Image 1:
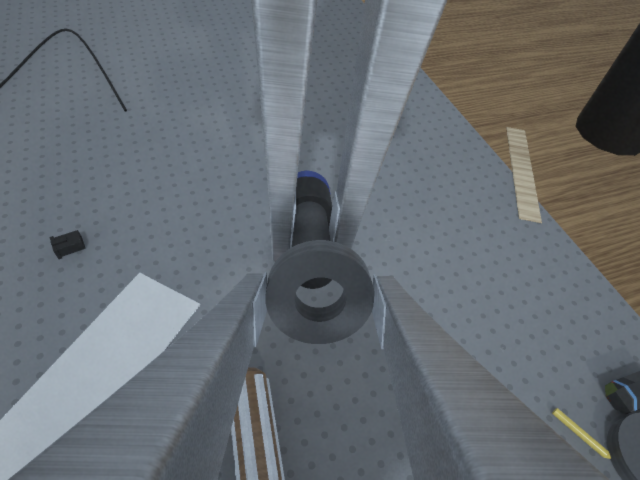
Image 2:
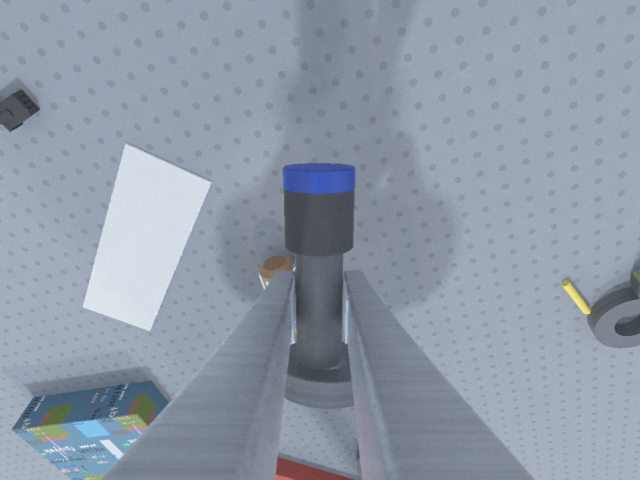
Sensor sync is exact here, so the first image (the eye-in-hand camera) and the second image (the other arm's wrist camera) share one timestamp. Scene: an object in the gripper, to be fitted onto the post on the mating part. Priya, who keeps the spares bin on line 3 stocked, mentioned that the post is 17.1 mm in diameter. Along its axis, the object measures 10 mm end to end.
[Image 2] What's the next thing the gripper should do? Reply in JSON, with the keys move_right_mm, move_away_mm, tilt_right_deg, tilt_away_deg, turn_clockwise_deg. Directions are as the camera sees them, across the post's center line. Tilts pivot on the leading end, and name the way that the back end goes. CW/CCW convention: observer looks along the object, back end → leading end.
{"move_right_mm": -2.6, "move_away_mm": -4.6, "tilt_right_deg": 2, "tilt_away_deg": 7, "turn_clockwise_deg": 0}

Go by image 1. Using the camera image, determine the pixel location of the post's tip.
[313, 271]

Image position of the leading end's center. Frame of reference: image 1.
[319, 286]

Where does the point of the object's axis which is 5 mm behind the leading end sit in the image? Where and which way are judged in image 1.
[319, 293]

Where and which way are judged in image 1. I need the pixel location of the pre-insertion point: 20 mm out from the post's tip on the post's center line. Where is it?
[316, 305]

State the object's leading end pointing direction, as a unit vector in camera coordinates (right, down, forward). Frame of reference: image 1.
[-0.04, -0.42, 0.91]

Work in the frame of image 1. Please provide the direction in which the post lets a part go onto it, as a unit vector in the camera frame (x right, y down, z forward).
[-0.06, -0.53, 0.84]

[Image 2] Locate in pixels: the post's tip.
[319, 357]

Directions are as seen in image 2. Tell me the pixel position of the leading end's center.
[325, 358]

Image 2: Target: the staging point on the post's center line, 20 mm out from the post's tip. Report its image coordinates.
[319, 402]

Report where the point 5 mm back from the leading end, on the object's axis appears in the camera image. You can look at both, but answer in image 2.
[325, 370]

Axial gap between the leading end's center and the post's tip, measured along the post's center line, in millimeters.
3.4 mm

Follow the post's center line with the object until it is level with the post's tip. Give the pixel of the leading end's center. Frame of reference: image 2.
[326, 350]

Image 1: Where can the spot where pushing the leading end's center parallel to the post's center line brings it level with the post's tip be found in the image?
[318, 281]

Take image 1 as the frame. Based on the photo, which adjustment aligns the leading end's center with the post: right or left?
left

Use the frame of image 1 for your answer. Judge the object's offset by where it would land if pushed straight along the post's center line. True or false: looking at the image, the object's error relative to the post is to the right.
True
